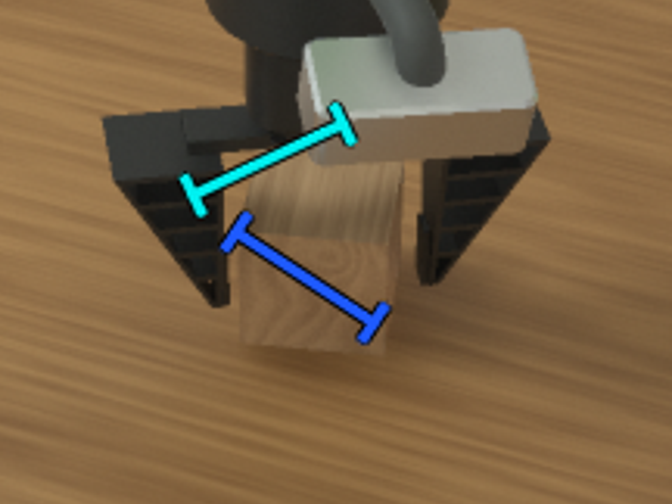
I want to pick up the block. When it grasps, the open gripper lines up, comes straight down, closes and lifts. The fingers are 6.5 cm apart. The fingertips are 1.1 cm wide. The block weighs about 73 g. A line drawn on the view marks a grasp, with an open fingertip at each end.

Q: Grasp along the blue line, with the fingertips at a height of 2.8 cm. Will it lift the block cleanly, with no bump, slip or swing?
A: No
